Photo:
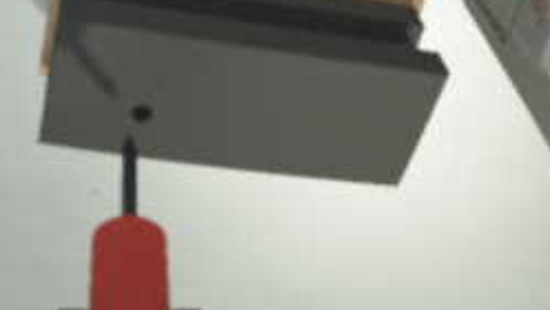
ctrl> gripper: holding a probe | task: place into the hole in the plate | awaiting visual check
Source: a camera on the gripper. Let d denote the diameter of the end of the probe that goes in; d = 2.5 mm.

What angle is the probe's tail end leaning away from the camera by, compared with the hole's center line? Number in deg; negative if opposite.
0
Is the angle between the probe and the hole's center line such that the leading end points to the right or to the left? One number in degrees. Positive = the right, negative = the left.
0
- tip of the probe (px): (129, 135)
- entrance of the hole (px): (141, 113)
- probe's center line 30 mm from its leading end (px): (129, 269)
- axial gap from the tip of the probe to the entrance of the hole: 6 mm
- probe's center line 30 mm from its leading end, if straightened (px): (129, 269)
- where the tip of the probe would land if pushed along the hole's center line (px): (129, 114)
